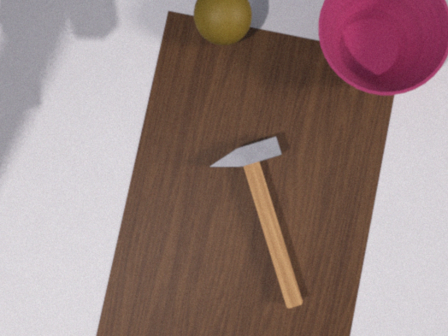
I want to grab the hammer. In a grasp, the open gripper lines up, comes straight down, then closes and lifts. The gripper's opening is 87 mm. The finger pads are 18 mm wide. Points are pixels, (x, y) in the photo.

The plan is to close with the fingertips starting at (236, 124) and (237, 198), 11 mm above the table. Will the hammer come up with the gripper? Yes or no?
Yes
